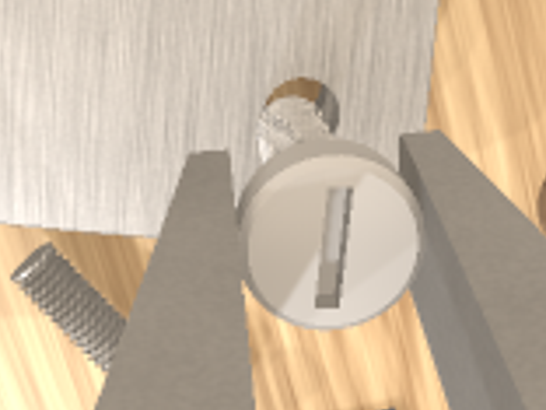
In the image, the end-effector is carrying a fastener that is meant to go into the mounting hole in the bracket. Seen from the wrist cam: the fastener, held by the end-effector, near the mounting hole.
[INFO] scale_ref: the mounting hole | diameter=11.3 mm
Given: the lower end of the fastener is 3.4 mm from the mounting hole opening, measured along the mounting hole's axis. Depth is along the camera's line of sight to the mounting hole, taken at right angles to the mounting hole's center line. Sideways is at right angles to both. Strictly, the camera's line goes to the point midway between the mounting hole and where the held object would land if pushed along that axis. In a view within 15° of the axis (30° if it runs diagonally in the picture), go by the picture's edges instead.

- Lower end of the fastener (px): (290, 128)
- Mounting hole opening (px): (301, 115)
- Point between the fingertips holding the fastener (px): (316, 201)
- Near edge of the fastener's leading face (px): (278, 98)
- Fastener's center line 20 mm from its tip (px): (305, 169)
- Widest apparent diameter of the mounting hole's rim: 77 px
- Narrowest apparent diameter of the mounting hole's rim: 74 px
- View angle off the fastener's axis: 16°
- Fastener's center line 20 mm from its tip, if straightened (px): (305, 169)
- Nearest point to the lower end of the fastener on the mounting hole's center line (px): (304, 121)
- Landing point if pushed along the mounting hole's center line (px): (288, 122)

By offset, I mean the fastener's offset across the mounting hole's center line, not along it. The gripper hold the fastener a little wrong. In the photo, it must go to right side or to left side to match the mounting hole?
Right side

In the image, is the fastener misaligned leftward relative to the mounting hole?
Yes
